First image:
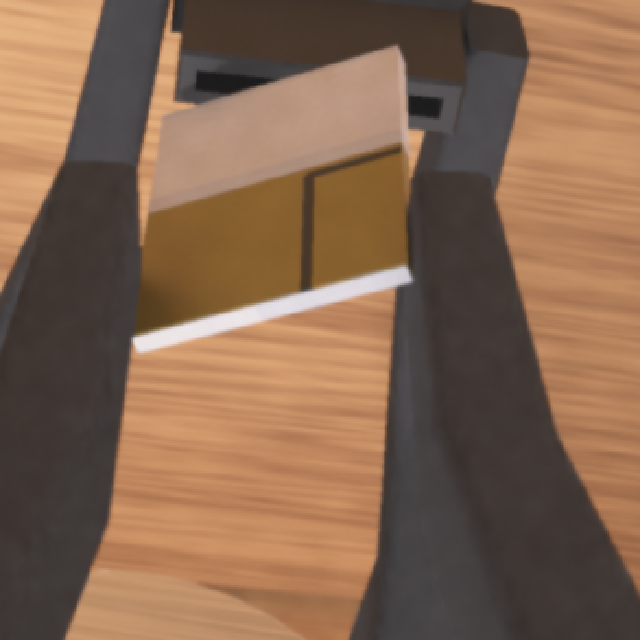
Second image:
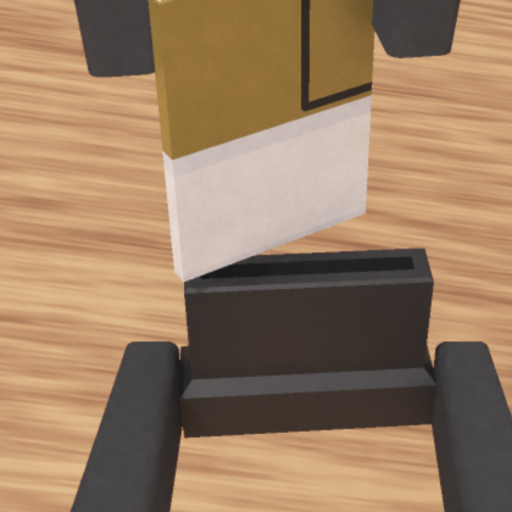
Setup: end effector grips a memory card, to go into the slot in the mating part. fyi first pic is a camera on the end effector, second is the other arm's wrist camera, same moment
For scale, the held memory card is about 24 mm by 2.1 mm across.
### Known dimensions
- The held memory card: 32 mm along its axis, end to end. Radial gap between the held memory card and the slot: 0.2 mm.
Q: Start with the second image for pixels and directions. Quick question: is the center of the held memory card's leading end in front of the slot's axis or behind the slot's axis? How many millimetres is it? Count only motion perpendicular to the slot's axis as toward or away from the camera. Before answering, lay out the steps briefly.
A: The second image: leading end at [273, 242], slot at [307, 267]
The first image: leading end at [282, 88], slot at [318, 94]
Let g be the gap along the axis, d the offset away from the second image's camera, and s the offset to the right in the second image
s ≈ -3.9 mm
In the second image it looks 2.8 mm out along the axis: 0.78 g + 0.62 d + 0.01 s = 2.8
In the first image it looks -0.5 mm out along the axis: 0.56 g - 0.81 d + 0.16 s = -0.5
Solving: g = 2.4 mm, d = 1.5 mm
Answer: behind, 1.5 mm

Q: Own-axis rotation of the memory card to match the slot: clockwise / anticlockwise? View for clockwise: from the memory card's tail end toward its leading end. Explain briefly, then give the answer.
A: Across its leading end, its midline runs from [179, 278] to [360, 210]
Matched to the slot, that would run from [167, 247] to [378, 238]
So it's rolled about 28° anticlockwise
Answer: clockwise

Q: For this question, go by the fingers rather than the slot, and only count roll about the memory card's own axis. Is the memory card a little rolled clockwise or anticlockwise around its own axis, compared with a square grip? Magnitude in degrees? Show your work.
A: Across its leading end, its midline runs from [179, 278] to [360, 210]
Square in the fingers, that would run from [167, 253] to [376, 232]
So it's rolled about 22° anticlockwise
Answer: anticlockwise, 22 degrees

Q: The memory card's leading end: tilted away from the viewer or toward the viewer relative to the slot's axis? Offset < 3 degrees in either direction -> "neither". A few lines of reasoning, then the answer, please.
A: Leading end at [273, 242]
20 mm back along its center line: [270, 84]
If it were straight, that would be at [270, 83]
The difference has a component of 0.2 px toward the viewer
At about 4.92 px/mm, that's 0.2 / 4.92 = 0.0 mm
Its tail end leans asin(0.0 / 20) = 0° that way
Answer: neither
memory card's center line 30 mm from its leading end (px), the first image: [270, 294]
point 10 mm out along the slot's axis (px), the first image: [317, 154]
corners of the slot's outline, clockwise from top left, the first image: [196, 69], [444, 98], [439, 118], [194, 90]
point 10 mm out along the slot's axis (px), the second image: [308, 194]
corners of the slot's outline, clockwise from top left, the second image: [200, 265], [411, 256], [414, 269], [200, 279]
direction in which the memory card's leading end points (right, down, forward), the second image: [-0.01, 0.73, 0.68]
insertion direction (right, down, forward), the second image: [-0.01, 0.73, 0.68]
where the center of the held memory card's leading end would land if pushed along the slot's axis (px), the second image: [273, 259]
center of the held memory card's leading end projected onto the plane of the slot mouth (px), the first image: [282, 74]
